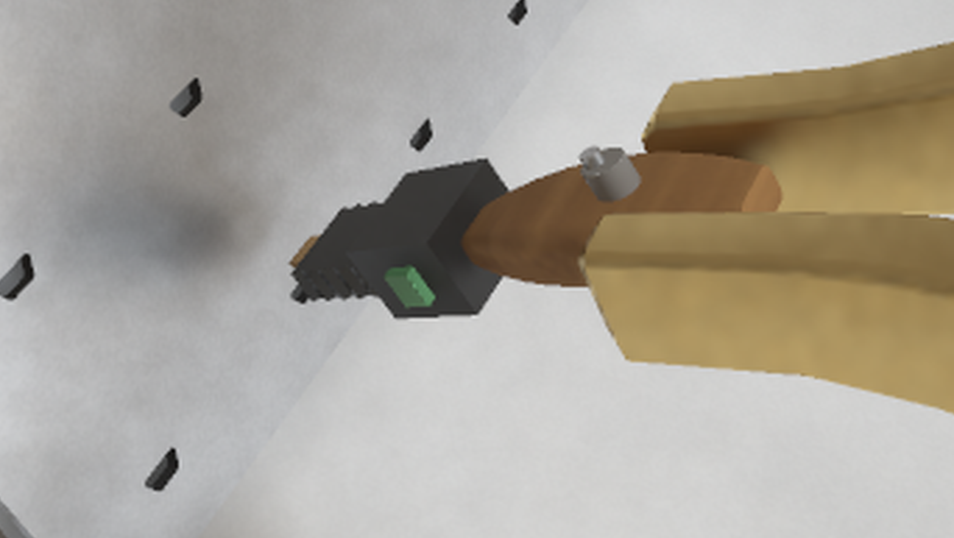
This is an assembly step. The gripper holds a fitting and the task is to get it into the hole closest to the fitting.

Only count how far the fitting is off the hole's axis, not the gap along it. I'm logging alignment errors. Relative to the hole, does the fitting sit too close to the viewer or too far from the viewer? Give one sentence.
It sits too close to the viewer.
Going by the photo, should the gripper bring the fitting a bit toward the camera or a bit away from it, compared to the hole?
A bit away from the camera, 10.0 mm.
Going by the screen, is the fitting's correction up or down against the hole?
The correction is down on the screen.
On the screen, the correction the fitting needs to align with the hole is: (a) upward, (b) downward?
(b) downward
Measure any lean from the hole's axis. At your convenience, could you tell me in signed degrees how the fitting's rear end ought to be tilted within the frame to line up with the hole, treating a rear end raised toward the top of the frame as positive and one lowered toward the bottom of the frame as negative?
-6°
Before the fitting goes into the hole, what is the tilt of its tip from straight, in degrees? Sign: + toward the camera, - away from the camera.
-6°
